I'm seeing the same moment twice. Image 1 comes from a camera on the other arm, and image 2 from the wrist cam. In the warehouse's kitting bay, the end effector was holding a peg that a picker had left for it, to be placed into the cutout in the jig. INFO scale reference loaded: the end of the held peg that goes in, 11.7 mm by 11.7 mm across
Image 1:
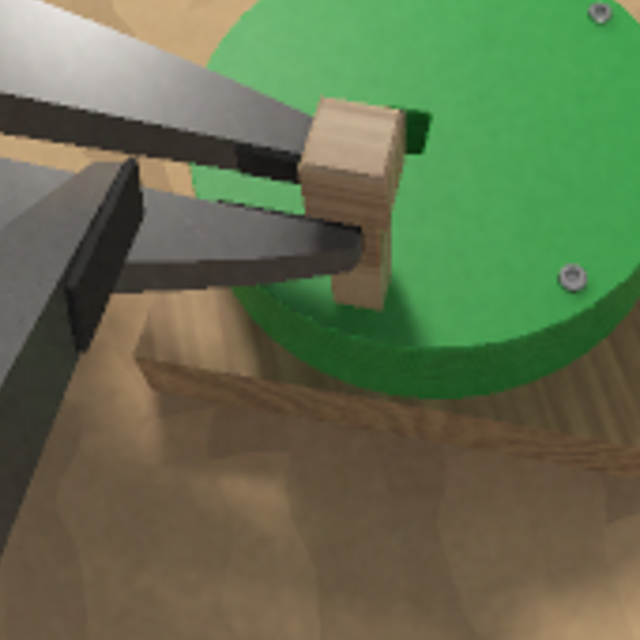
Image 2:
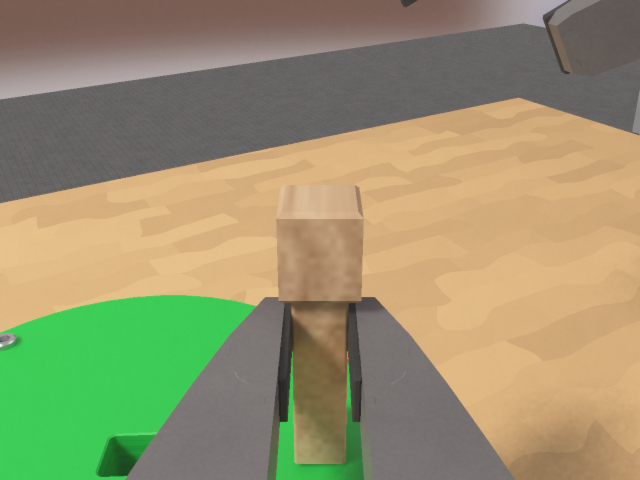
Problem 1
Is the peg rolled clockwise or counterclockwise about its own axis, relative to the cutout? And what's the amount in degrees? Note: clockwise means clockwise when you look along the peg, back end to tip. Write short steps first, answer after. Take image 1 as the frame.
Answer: Across its tip, its midline runs from (340, 279) to (385, 288)
Matched to the cutout, that would run from (340, 280) to (385, 288)
So it's rolled about 1° clockwise
So: 1° clockwise
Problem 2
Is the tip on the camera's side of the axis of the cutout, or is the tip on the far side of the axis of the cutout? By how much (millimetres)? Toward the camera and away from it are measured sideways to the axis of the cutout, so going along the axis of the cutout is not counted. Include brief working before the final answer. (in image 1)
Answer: Image 1: tip at (363, 284), cutout at (402, 130)
Image 2: tip at (319, 447), cutout at (131, 453)
Let g be the gap along the axis, d the offset away from image 1's camera, and s the offset to the right in image 1
s ≈ -12.0 mm
In image 1 it looks -35.3 mm out along the axis: 0.57 g + 0.82 d + 0.03 s = -35.3
In image 2 it looks -10.4 mm out along the axis: 0.75 g + 0.06 d + 0.66 s = -10.4
Solving: g = 0.1 mm, d = -42.7 mm
So: 42.7 mm to the camera's side
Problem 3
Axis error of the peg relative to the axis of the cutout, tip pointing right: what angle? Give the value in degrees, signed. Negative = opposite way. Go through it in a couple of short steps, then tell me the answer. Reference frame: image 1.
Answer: Tip at (363, 284)
50 mm back along its center line: (355, 173)
If it were straight, that would be at (350, 166)
The difference has a component of 4.4 px right
At about 5.15 px/mm, that's 4.4 / 5.15 = 0.9 mm
Its back end leans asin(0.9 / 50) = 1° that way, so its tip points left
So: -1
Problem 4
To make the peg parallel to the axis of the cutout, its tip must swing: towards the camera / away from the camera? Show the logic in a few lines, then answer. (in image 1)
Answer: Tip at (363, 284)
50 mm back along its center line: (355, 173)
If it were straight, that would be at (350, 166)
The difference has a component of 7.7 px towards the camera
At about 4.33 px/mm, that's 7.7 / 4.33 = 1.8 mm
Its back end leans asin(1.8 / 50) = 2° that way, so its tip points away from the camera
So: Towards
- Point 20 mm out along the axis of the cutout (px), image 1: (400, 82)
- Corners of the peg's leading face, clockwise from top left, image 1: (346, 259), (390, 267), (380, 309), (335, 300)
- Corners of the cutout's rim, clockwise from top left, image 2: (110, 434), (164, 433), (154, 473), (95, 475)
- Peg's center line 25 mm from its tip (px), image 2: (319, 359)
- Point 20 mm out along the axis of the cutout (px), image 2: (117, 386)
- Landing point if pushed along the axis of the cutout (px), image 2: (320, 448)
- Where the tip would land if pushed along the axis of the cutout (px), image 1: (363, 285)
